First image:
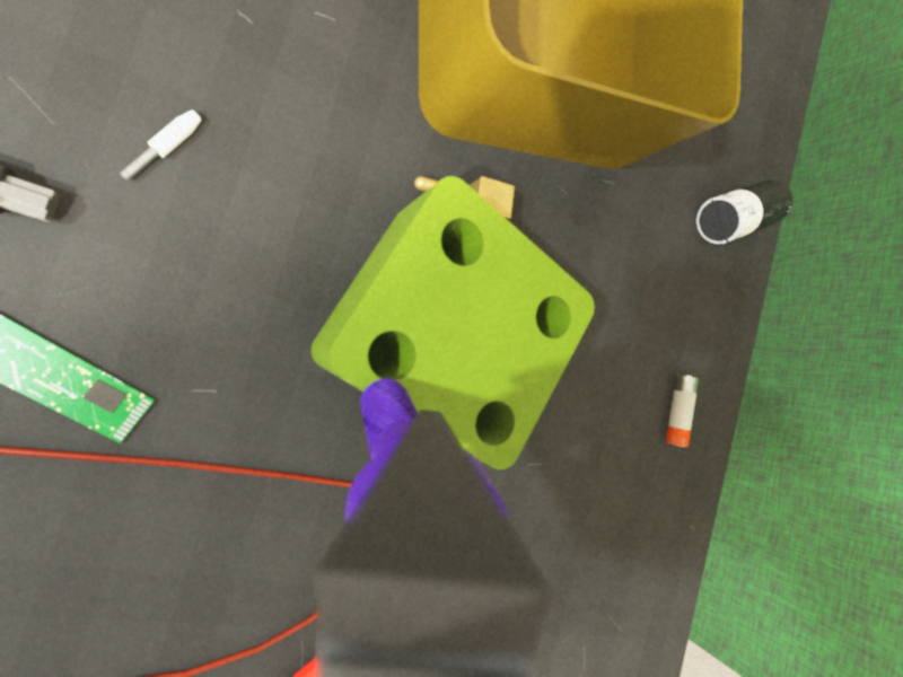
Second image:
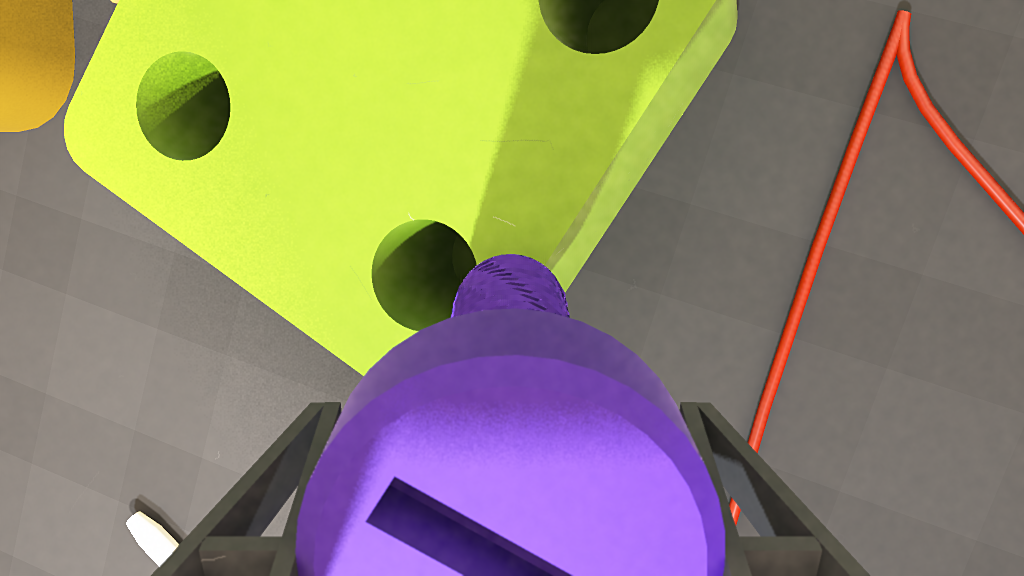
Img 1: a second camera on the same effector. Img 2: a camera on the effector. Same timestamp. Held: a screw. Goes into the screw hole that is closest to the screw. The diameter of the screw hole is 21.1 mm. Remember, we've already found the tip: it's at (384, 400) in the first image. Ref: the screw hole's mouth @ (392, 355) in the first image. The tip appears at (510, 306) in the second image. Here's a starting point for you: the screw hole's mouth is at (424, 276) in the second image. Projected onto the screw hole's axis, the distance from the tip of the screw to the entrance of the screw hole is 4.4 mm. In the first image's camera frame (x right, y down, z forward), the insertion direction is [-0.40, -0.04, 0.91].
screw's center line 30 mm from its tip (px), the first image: (396, 434)
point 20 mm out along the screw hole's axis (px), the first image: (408, 358)
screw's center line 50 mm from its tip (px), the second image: (510, 414)
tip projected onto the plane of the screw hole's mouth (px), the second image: (516, 303)
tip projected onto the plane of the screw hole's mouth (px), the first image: (381, 398)

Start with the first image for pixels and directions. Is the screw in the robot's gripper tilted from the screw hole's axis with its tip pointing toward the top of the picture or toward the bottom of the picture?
up

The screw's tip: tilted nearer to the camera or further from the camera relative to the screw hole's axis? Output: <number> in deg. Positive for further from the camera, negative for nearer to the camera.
3

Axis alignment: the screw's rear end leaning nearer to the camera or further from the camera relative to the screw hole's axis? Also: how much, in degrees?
nearer, 3 degrees

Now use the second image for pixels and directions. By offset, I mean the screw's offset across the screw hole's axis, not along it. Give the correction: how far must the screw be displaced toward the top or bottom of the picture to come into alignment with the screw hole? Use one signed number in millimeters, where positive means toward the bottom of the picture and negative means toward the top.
-10.4 mm

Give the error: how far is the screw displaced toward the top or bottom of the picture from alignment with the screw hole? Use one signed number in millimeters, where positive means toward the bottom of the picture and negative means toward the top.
+10.4 mm
